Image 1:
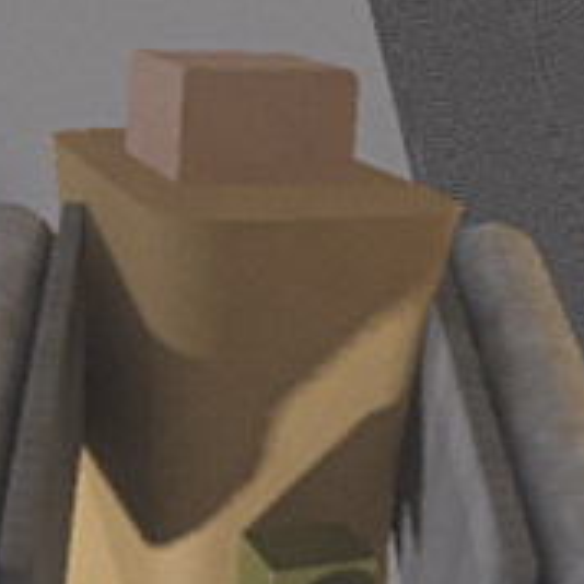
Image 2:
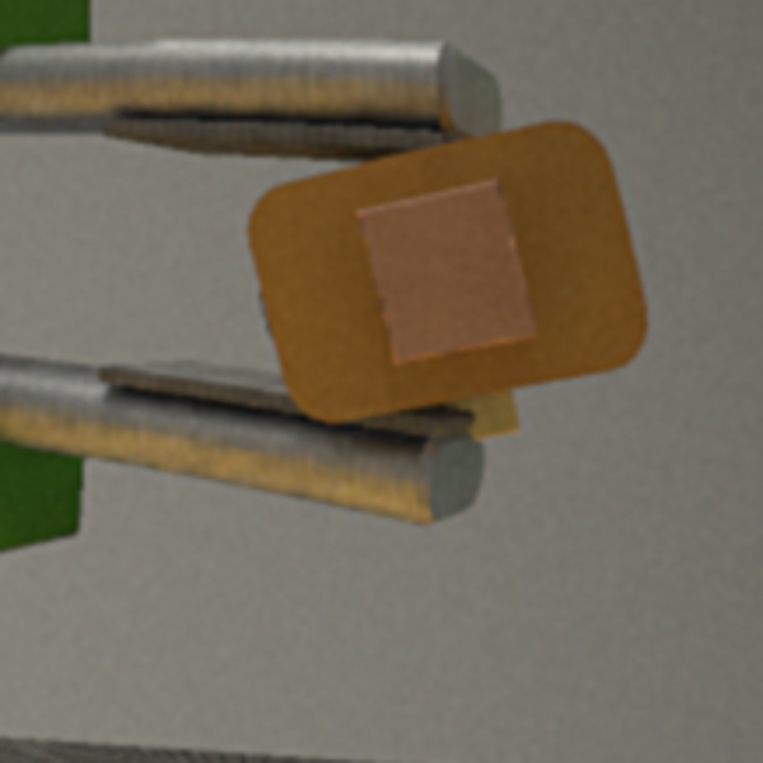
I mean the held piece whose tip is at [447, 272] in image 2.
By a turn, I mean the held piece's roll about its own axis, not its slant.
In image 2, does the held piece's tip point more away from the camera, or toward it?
Toward
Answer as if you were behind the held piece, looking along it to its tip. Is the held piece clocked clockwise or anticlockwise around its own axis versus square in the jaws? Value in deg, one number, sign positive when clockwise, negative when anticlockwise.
17.8
